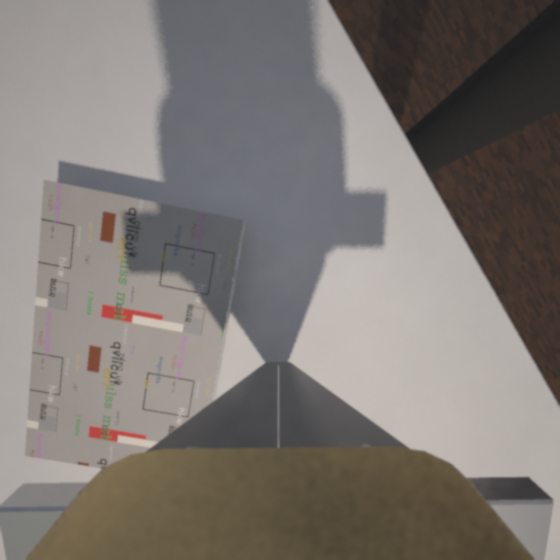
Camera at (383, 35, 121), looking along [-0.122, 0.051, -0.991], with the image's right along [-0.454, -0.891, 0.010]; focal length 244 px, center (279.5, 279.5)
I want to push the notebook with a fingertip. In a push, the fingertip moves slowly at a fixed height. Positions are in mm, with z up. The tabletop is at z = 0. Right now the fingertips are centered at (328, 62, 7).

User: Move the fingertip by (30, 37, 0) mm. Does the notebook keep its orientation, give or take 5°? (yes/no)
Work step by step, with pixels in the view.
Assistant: The push goes from (278, 371) to (182, 353).
In the view, it goes mostly left.
The center of mass is at (134, 340).
The push's line passes through the center of mass.
Pushing left, through the center of mass, slides it with almost no turn.
Answer: yes
